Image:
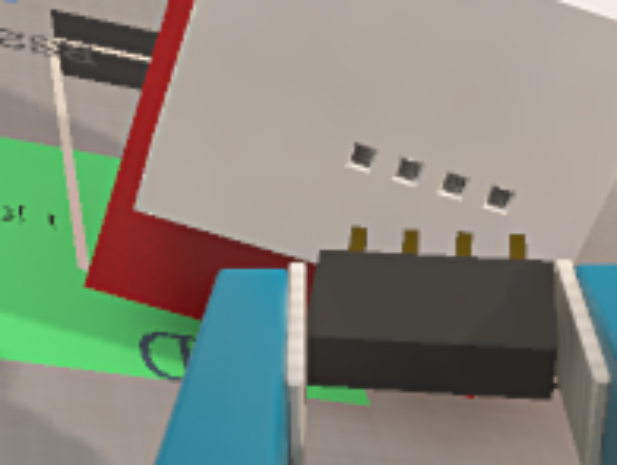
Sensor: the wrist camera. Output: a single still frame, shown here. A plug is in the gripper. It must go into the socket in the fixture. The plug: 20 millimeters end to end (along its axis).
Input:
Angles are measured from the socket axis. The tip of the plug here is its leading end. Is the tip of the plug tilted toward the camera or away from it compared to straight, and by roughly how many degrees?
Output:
Toward the camera, 3.4°
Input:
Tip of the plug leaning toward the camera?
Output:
Yes
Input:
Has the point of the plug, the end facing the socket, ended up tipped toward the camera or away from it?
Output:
Toward the camera
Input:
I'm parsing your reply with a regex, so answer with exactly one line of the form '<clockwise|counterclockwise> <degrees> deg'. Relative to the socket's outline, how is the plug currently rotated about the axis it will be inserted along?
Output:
counterclockwise 19.5 deg
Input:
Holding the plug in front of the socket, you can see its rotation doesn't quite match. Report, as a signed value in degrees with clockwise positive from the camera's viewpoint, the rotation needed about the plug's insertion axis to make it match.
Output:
+19.5 degrees
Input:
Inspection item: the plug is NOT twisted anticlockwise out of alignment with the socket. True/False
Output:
False
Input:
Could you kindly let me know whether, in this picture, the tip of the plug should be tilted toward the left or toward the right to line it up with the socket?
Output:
The tip should be tilted toward the left.
